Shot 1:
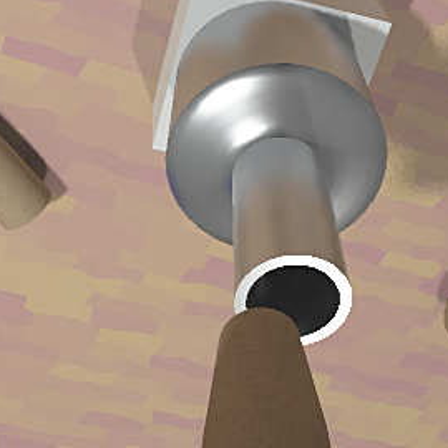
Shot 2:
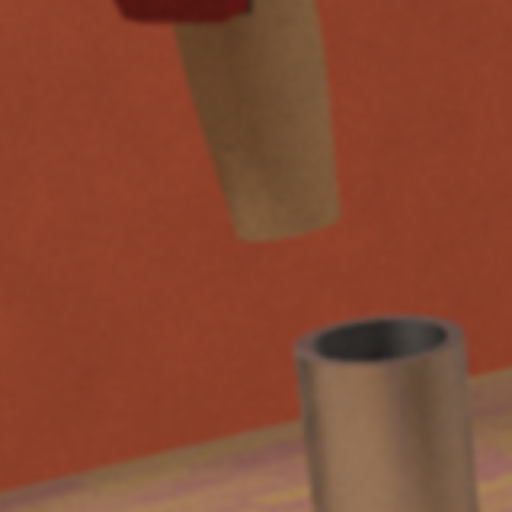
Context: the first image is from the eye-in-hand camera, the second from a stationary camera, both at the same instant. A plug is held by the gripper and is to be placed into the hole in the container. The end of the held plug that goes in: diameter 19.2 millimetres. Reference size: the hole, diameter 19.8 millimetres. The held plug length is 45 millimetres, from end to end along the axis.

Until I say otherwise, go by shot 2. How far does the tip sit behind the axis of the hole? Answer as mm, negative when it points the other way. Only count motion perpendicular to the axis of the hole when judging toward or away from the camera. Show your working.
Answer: Shot 2: tip at [288, 226], hole at [379, 340]
Shot 1: tip at [259, 341], hole at [293, 302]
Let g be the gap along the axis, d the offset away from shot 2's camera, and s the offset to the right in shot 2
s ≈ -11.0 mm
In shot 2 it looks 16.8 mm out along the axis: 0.96 g + 0.29 d = 16.8
In shot 1 it looks -6.8 mm across the axis (right is positive): 0.93 d + 0.38 s = -6.8
Solving: g = 18.4 mm, d = -2.8 mm
Answer: -2.8
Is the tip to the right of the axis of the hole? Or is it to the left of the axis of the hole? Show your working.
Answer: Tip at [288, 226], hole at [379, 340]
Gap along the axis ≈ 18.4 mm
Pushed straight in, it lands at [302, 353]
Its miss has a component of 77.1 px to the left
Scale that way ≈ 7.02 px/mm
Offset = 77.1 / 7.02 = 11.0 mm
Answer: Left
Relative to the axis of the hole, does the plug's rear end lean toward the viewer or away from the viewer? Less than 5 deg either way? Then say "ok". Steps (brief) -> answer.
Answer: If it were straight, the plug would be seen about 76° from end-on
It's seen about 79° from end-on
Its rear end leans 79 - 76 = 3° away from the viewer, so its tip points toward the viewer
Answer: ok
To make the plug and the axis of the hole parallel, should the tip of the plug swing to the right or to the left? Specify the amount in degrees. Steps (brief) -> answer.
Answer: Tip at [288, 226]
20 mm back along its center line: [258, 83]
If it were straight, that would be at [272, 82]
The difference has a component of 14.1 px to the left
At about 7.34 px/mm, that's 14.1 / 7.34 = 1.9 mm
Its rear end leans asin(1.9 / 20) = 5° that way, so its tip points to the right
Answer: 5 deg left
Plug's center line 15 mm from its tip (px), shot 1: [263, 405]
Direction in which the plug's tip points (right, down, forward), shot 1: [-0.06, -0.31, 0.95]
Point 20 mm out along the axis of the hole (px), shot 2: [365, 202]
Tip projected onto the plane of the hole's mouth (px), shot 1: [255, 271]
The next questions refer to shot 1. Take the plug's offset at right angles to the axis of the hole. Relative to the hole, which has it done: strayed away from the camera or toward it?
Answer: toward
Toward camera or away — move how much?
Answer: 8.9 mm away from the camera.
